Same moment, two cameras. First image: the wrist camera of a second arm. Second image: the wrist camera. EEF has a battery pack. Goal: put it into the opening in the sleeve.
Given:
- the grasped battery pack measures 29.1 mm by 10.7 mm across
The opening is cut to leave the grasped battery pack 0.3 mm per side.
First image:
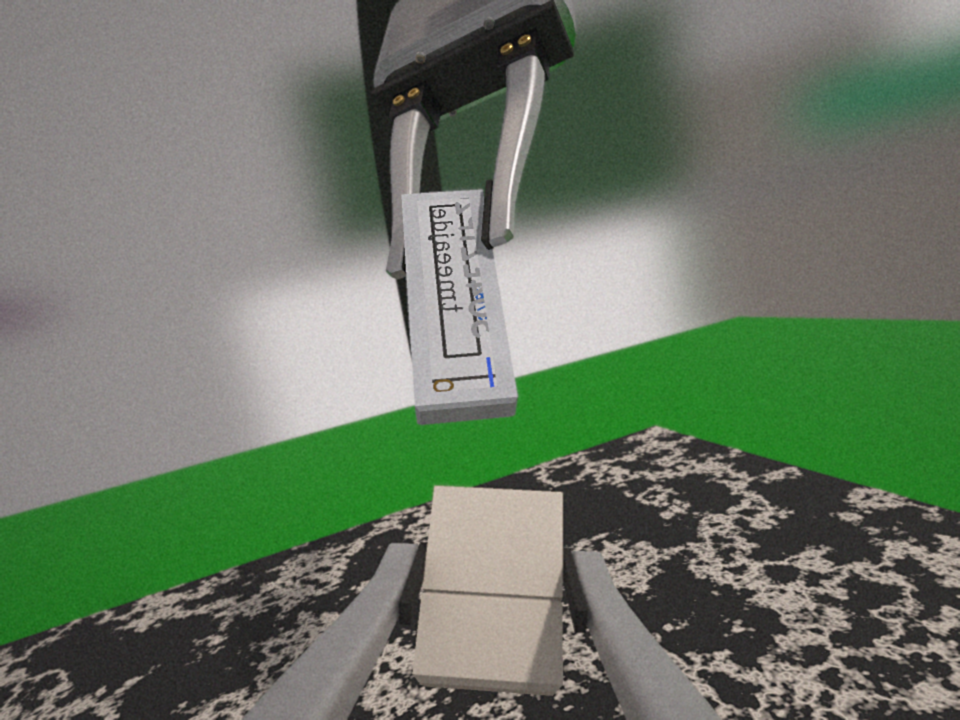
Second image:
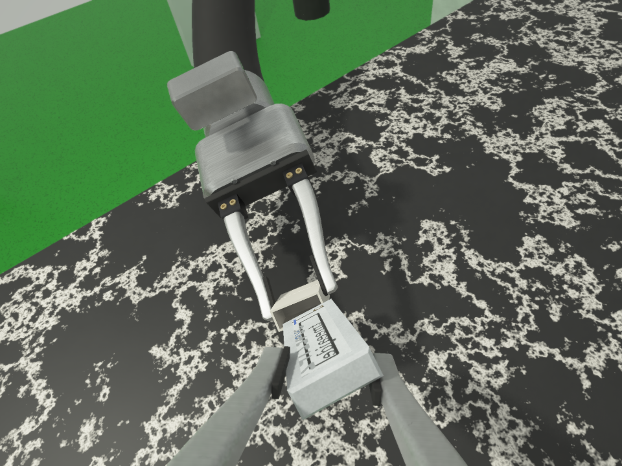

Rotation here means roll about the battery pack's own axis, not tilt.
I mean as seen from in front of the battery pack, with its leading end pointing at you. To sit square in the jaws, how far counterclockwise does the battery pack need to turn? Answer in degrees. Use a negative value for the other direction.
29
